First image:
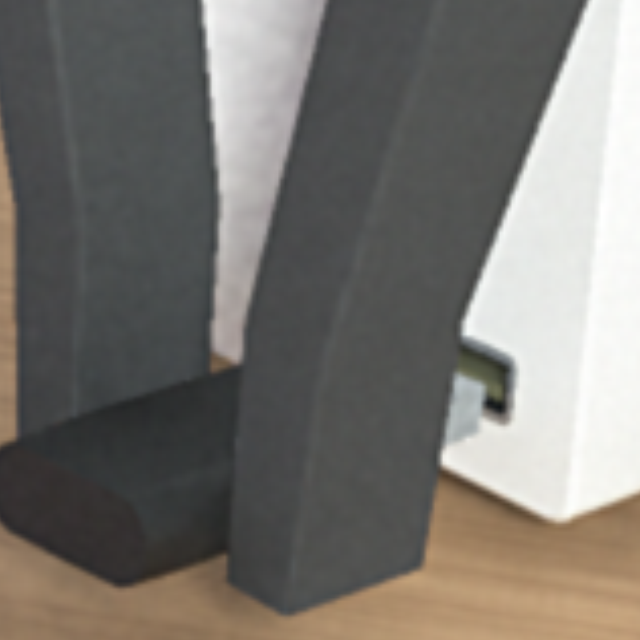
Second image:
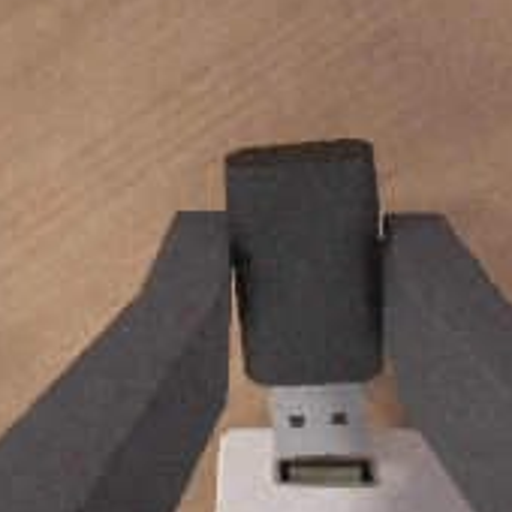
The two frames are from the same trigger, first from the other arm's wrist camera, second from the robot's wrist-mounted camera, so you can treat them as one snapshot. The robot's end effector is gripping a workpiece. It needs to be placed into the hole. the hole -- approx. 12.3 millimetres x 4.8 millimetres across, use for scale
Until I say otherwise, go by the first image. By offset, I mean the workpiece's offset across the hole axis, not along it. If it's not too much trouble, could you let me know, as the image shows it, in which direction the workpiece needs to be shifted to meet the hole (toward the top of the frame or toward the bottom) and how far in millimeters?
Toward the top of the frame, 0.9 mm

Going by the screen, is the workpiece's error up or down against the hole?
The error is down on the screen.

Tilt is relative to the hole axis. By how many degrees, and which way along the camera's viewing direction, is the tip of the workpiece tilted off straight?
4° away from the camera

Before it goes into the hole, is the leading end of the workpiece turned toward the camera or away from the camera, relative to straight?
away
